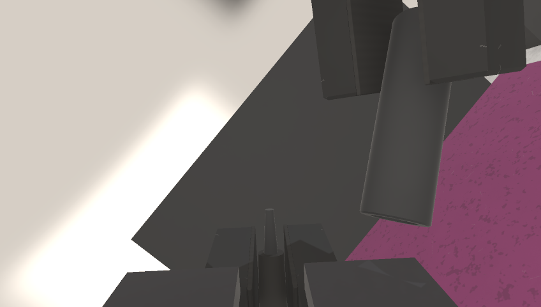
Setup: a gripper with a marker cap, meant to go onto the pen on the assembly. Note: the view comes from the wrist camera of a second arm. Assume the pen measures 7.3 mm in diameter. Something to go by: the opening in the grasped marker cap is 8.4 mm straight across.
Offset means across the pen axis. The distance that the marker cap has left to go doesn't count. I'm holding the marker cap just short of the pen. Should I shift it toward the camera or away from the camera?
I should shift it away from the camera.

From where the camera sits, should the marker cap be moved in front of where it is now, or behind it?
behind

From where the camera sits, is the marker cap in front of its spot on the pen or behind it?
in front

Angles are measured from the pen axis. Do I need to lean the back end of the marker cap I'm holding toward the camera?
Yes.

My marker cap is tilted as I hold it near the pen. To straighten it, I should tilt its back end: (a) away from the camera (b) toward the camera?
b

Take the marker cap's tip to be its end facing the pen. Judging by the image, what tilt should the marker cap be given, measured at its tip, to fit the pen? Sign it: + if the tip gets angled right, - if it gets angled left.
12.8°

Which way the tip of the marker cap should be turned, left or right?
It should be turned to the right.

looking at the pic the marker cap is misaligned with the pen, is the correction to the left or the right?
to the left

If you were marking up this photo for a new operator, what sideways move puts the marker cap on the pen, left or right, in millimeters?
Left, 26.1 mm
